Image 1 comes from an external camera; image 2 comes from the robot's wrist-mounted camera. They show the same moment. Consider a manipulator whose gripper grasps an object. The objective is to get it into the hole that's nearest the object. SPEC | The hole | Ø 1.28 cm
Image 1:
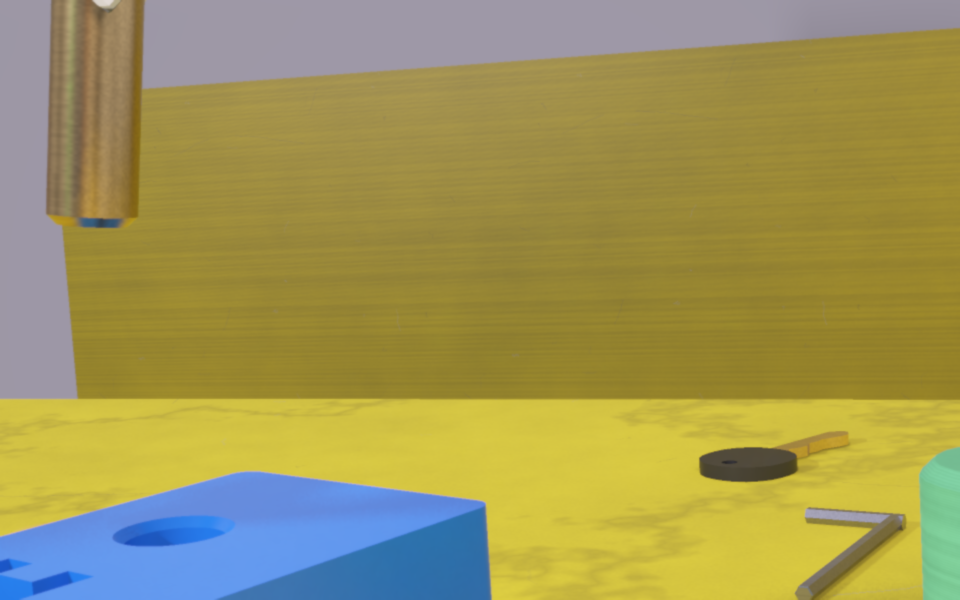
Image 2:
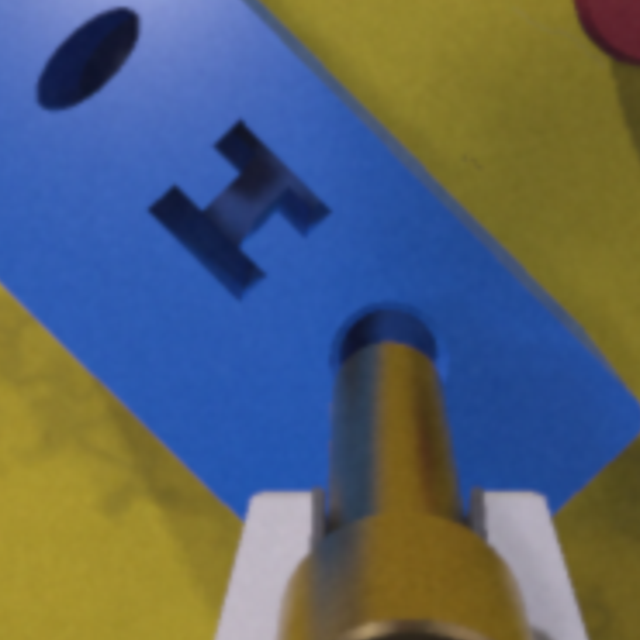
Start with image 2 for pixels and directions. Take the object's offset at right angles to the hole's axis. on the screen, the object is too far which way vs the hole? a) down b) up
b
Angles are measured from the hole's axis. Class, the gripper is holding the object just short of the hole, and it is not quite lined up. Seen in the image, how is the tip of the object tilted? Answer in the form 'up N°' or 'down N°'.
up 6°
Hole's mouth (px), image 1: (174,530)
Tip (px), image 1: (91,225)
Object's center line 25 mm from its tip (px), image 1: (97,18)
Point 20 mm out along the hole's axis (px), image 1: (161,373)
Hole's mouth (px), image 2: (389,360)
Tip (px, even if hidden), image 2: (387,391)
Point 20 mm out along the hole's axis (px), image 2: (393,403)
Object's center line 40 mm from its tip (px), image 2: (401,609)
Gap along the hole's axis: 39 mm
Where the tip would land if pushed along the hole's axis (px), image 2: (380,308)
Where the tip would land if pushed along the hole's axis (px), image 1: (119,537)
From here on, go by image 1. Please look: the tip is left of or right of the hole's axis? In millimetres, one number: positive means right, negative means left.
-7
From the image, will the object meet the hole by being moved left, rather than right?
No
